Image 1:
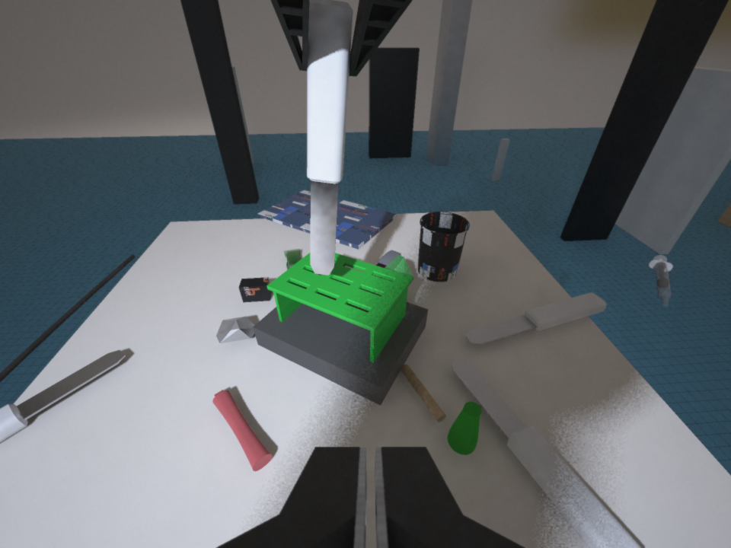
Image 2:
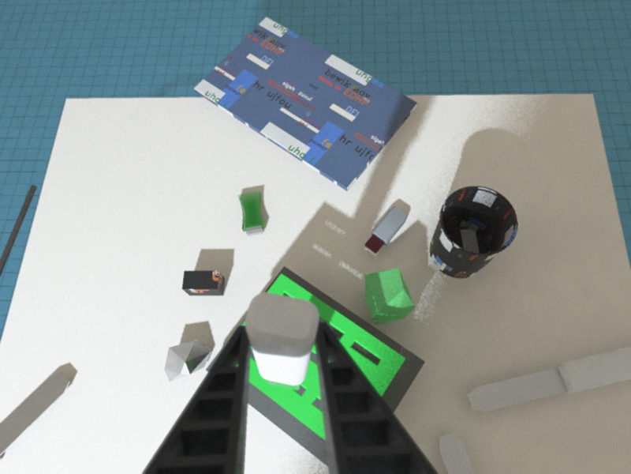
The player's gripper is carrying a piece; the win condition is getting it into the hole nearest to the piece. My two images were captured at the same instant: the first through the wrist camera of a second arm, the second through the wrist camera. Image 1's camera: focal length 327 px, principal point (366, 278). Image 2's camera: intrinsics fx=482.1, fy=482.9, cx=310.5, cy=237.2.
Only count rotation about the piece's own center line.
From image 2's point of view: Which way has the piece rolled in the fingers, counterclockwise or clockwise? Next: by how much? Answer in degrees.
14 degrees clockwise
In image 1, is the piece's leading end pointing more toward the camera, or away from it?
away
